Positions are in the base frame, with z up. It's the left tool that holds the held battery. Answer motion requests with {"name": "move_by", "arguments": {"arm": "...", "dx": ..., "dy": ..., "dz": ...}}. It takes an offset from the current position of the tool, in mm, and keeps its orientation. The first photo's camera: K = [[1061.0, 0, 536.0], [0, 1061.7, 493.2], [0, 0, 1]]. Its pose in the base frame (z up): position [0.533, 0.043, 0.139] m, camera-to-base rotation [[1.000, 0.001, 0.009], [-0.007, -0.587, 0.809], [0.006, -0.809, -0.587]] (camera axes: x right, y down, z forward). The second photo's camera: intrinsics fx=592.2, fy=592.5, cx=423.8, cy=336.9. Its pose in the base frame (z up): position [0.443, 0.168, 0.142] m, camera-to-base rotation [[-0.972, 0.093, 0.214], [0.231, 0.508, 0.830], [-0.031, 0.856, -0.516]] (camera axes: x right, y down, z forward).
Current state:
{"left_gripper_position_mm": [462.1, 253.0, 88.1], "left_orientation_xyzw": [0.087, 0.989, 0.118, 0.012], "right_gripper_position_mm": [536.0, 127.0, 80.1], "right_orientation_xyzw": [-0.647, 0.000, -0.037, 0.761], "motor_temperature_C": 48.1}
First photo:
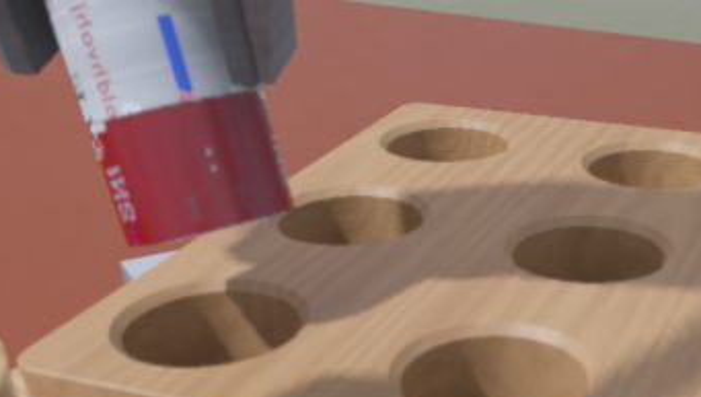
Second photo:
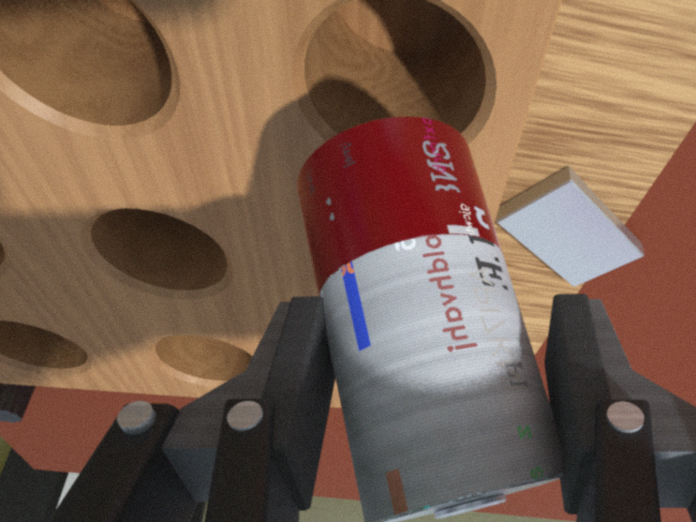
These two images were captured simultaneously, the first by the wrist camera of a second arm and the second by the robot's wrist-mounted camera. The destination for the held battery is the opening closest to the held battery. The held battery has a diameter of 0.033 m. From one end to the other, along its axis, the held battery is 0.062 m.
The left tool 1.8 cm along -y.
{"name": "move_by", "arguments": {"arm": "left", "dx": 0.0, "dy": -18.0, "dz": 0.0}}
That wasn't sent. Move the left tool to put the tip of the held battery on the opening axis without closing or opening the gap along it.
{"name": "move_by", "arguments": {"arm": "left", "dx": -2.3, "dy": -5.0, "dz": 0.0}}
